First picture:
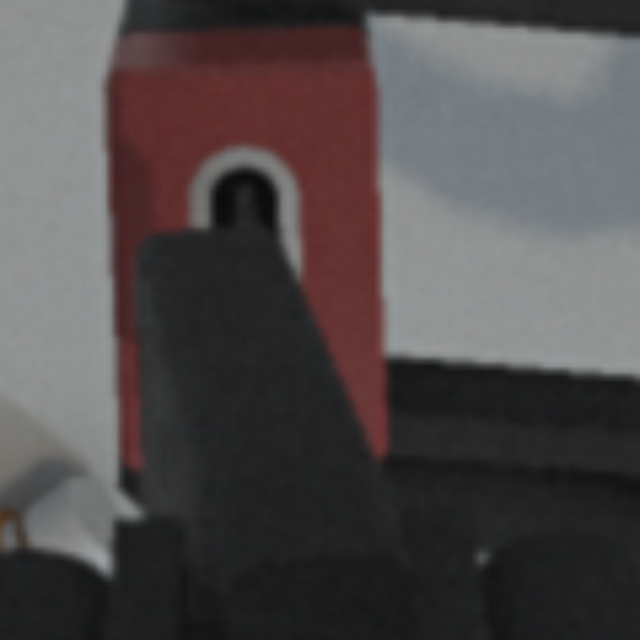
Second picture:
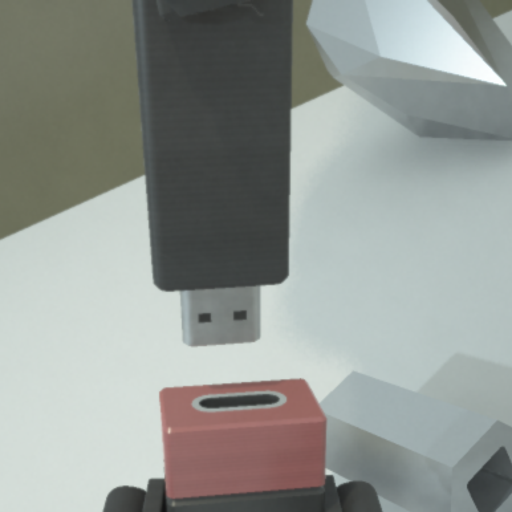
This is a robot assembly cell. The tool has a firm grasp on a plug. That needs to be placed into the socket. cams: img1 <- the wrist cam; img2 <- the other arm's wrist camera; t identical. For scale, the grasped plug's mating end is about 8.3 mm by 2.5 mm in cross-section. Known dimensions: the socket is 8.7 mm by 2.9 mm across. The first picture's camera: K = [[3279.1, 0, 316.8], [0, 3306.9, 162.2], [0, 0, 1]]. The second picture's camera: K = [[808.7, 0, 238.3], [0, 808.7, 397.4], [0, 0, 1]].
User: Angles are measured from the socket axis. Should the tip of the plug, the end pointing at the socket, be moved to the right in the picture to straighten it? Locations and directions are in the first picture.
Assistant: Yes
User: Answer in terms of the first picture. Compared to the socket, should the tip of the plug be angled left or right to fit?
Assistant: Right.
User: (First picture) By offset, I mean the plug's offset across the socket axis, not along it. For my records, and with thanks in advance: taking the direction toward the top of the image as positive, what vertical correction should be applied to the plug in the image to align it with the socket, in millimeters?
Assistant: +2 mm
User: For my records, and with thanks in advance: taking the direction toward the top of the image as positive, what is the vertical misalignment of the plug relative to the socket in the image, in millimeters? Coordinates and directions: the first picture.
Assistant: -2 mm
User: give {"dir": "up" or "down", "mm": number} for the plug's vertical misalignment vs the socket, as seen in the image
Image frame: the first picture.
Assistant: {"dir": "down", "mm": 2}
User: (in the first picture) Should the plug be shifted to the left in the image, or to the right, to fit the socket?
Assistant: It should be shifted to the right.
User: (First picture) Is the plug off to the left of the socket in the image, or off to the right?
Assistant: It's off to the left.
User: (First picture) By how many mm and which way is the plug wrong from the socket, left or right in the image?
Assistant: 2 mm left
